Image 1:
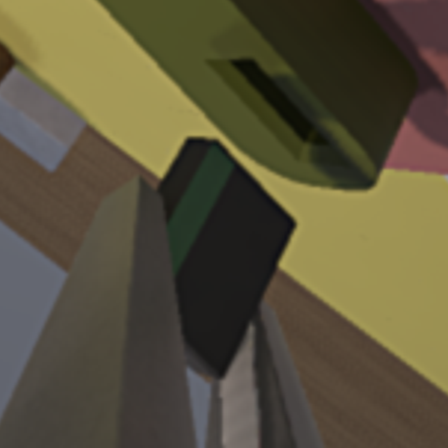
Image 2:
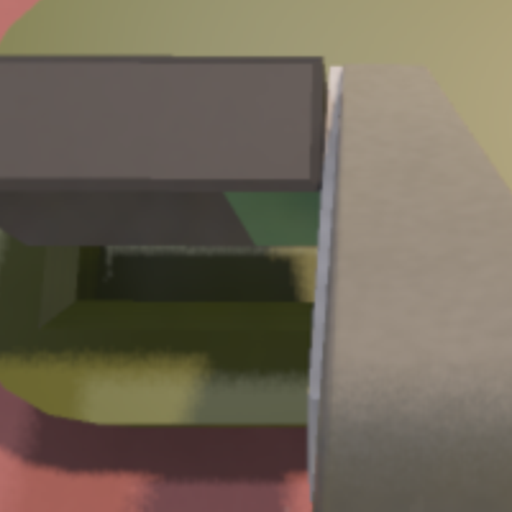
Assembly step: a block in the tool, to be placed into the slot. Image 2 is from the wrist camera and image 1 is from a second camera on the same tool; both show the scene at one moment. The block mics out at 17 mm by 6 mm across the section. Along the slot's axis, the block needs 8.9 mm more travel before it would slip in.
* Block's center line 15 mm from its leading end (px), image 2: (147, 142)
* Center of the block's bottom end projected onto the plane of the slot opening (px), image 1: (275, 118)
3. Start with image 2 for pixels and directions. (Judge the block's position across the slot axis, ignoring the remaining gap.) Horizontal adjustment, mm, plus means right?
1.3 mm
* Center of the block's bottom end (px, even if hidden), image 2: (185, 192)
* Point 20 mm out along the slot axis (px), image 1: (201, 253)
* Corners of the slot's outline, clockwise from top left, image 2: (80, 181), (365, 182), (364, 299), (69, 298)
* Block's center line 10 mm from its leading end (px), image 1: (205, 250)
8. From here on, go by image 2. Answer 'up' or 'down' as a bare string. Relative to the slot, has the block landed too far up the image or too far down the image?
up
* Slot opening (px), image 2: (220, 239)
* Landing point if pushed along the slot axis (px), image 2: (201, 214)
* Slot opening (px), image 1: (276, 112)
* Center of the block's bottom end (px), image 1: (243, 177)
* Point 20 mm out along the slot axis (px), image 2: (183, 187)
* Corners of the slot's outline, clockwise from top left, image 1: (219, 67), (252, 67), (335, 158), (299, 154)
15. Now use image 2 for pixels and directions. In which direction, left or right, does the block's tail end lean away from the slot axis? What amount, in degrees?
0°
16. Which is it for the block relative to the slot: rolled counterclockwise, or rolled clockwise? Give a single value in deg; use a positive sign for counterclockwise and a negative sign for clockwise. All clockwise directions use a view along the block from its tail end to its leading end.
0
